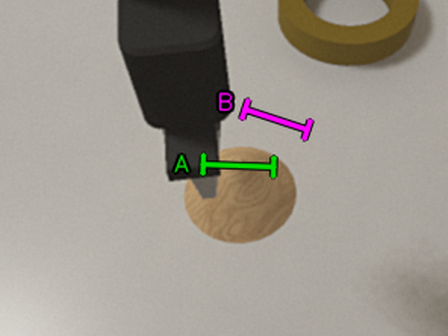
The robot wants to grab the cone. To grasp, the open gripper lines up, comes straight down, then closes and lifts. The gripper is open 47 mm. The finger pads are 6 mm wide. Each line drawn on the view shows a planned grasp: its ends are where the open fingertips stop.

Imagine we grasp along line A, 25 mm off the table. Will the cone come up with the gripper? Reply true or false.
false
